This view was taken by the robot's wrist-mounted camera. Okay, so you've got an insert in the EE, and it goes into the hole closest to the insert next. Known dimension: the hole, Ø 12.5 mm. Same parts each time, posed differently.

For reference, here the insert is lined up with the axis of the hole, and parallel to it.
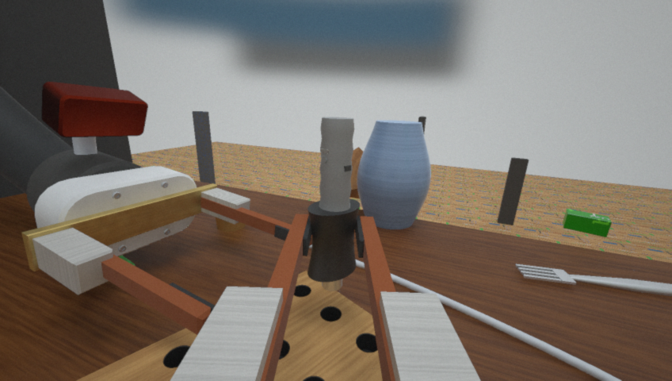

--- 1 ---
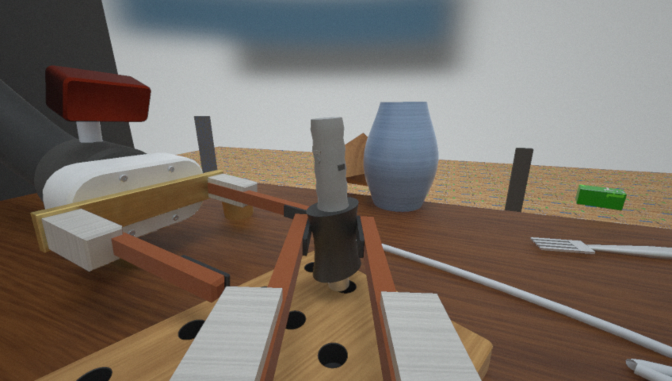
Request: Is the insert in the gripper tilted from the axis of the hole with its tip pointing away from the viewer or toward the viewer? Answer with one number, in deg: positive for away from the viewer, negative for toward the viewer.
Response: 0.0

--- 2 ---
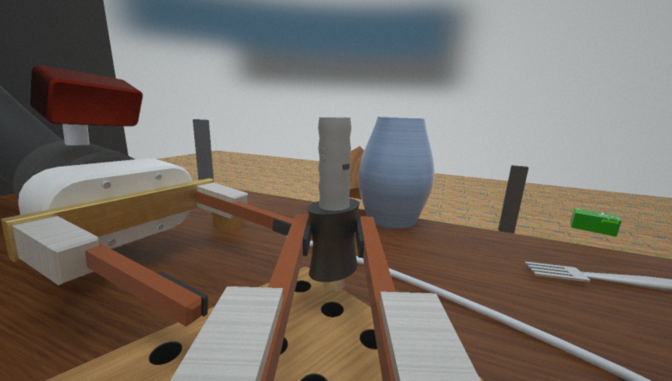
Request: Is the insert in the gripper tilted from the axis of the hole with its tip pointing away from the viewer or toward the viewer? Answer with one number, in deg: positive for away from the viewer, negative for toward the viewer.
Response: 0.1

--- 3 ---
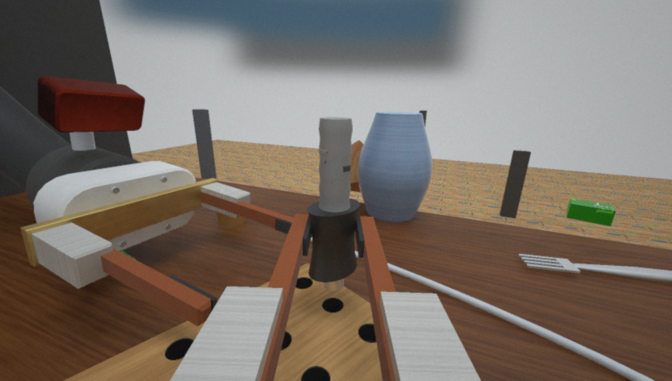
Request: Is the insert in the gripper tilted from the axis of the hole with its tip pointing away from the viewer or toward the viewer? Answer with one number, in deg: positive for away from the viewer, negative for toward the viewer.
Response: 0.0

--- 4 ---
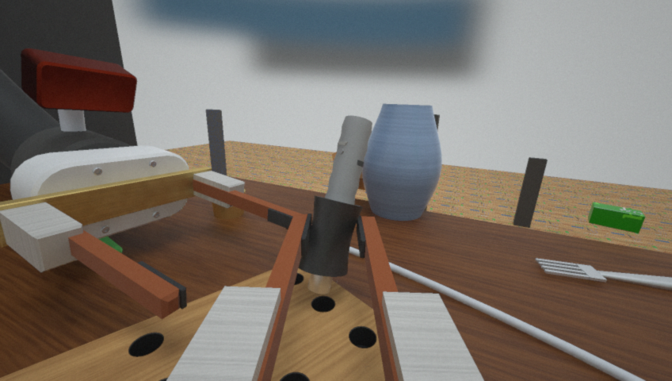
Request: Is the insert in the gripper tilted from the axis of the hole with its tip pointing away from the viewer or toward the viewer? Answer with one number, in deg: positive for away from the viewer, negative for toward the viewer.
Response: -17.9

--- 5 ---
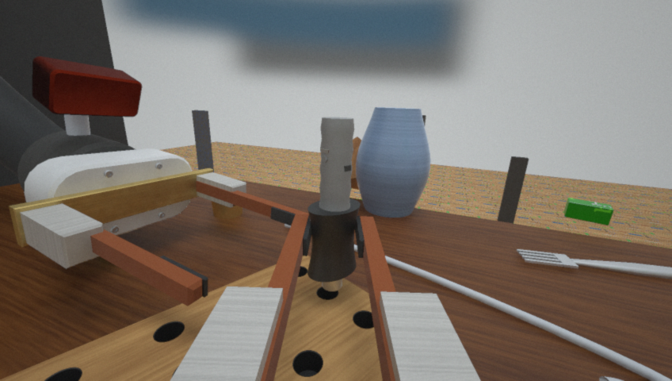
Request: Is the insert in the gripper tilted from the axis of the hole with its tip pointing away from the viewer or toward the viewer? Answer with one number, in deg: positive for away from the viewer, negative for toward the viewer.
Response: 0.0

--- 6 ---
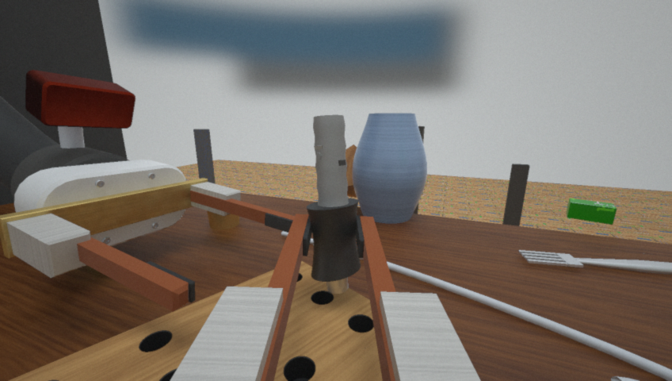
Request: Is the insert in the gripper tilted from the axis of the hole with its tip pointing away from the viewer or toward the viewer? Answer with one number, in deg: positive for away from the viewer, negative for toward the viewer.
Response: -4.8

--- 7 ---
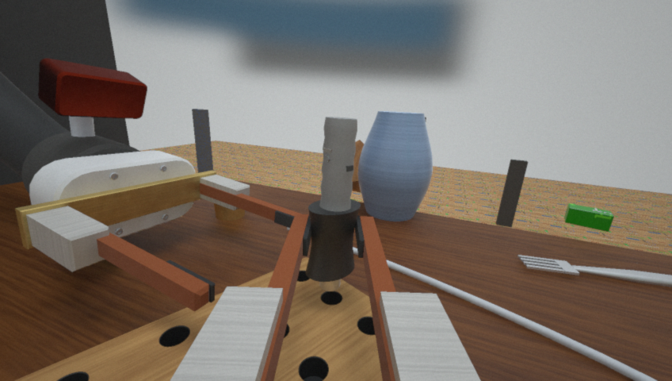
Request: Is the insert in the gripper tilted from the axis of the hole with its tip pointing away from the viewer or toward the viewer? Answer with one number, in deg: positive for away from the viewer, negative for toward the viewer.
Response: -0.3
